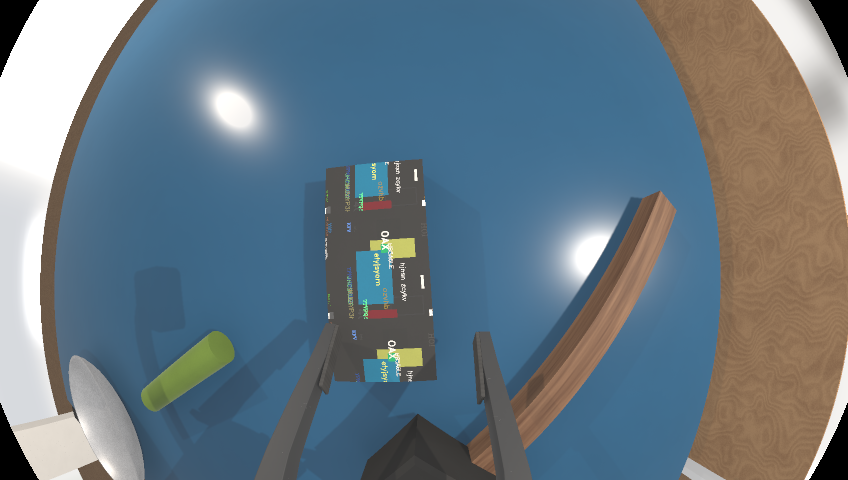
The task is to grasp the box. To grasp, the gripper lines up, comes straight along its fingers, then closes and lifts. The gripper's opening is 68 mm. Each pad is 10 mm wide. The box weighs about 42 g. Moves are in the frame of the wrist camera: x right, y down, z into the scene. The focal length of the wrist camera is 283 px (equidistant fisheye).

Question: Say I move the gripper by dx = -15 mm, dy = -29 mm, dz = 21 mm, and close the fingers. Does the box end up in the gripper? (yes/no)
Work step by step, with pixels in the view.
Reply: Open fingertips: [324, 270] and [441, 276]
Their height above the table: 14 mm
Way in: clear.
The fingers overlap it by 19 mm from their tips.
Width at the pads: 58 mm
Once gripped, the pads press on it about 5° from head-on.
Weight: about 42 g
Center of mass: [379, 271]
The pads can hold that.
Answer: yes
